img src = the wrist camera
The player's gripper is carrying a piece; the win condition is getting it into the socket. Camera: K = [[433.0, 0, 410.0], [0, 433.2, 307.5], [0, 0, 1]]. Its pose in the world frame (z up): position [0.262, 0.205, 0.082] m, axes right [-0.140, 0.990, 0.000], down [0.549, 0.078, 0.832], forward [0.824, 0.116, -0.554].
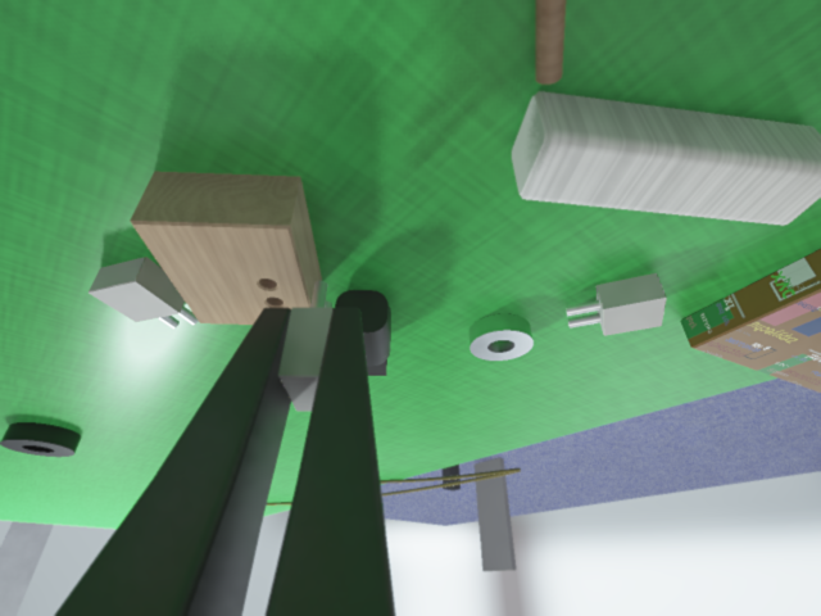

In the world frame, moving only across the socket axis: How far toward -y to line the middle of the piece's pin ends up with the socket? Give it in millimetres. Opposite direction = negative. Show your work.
Move to the right ≈ -12.7 mm, along [0.17, 0.99, 0.00]
Move further from the camera ≈ 6.4 mm, along [0.99, -0.17, 0.00]
y: -12.7 × 0.99 + 6.4 × -0.17 = -13.7 mm
Answer: 13.7
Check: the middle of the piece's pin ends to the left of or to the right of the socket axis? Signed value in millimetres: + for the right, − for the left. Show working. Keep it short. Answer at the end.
Tip at x=323, y=294, socket at x=271, y=294
Gap along the axis ≈ 1.8 mm
Pushed straight in, it lands at x=324, y=289
Its miss has a component of 51.6 px to the right
Scale that way ≈ 4.05 px/mm
Offset = 51.6 / 4.05 = 12.7 mm
Answer: 12.7
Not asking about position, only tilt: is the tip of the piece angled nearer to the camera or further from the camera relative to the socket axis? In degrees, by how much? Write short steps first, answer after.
If it were straight, the piece would be seen about 55° from end-on
It's seen about 52° from end-on
Its tail end leans 55 - 52 = 3° nearer to the camera, so its tip points further from the camera
Answer: Further, 3 degrees
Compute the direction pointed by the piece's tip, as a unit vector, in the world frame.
[0.05, 0.00, -1.00]
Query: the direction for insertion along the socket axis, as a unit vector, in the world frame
[0.00, 0.00, -1.00]
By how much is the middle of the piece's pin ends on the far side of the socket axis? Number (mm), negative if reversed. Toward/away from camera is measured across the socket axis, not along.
-6.4
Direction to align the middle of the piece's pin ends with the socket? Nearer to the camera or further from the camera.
Further
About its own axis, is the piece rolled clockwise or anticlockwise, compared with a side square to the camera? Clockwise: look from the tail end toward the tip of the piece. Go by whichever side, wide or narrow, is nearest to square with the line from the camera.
Anticlockwise
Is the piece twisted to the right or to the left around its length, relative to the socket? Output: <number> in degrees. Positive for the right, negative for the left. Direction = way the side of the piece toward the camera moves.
-3
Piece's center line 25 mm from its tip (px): x=310, y=385
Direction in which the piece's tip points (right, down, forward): [0.00, -0.80, 0.60]
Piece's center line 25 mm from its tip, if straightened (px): x=311, y=388
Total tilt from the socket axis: 3 degrees
